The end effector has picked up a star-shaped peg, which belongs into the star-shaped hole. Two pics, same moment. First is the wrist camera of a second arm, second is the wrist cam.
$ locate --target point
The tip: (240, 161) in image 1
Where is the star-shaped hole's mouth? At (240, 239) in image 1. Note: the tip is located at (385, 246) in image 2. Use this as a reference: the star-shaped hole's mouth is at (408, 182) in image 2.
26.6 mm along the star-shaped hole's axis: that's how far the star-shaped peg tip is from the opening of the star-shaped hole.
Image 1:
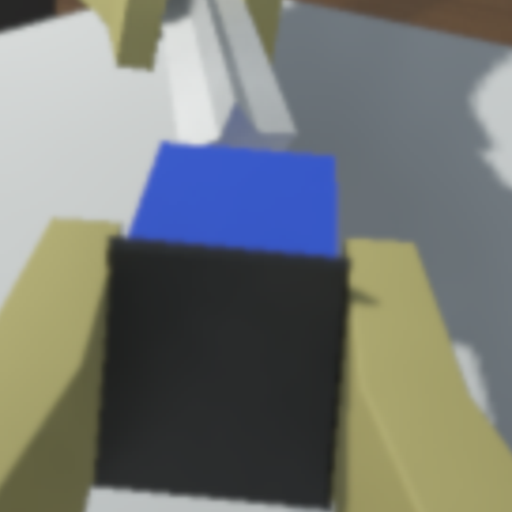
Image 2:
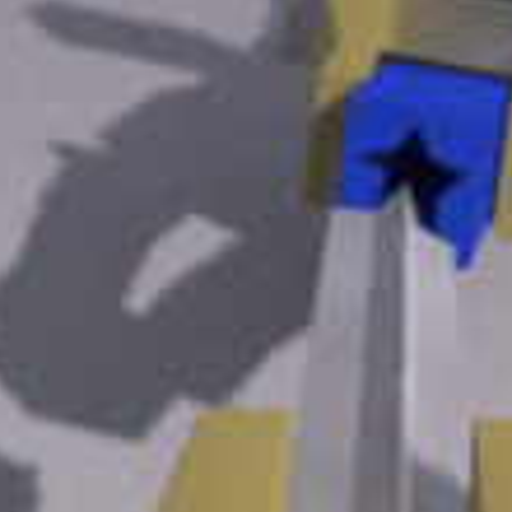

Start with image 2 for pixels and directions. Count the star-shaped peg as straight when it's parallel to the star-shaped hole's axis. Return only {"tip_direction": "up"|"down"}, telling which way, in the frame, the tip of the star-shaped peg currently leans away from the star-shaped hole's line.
{"tip_direction": "up"}
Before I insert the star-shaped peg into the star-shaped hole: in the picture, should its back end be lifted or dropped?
Lifted
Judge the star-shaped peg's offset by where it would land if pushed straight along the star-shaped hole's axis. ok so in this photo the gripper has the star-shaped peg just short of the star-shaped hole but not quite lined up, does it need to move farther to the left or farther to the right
farther to the left
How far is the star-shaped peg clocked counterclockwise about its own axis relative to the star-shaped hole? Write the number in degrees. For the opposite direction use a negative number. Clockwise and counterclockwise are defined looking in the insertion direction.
-10
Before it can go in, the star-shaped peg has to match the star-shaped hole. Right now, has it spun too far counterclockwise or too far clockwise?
clockwise
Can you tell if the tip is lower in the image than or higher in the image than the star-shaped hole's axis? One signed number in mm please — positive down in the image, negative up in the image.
2
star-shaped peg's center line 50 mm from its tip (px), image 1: (213, 56)
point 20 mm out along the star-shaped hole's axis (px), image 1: (251, 172)
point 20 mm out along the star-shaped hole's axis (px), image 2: (383, 220)
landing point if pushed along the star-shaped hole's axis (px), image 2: (419, 193)
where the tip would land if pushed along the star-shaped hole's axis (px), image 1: (224, 248)
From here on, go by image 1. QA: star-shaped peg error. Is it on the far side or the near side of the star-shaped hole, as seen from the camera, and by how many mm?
Far side, 2 mm
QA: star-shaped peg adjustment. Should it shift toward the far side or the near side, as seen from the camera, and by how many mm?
Near side, 2 mm
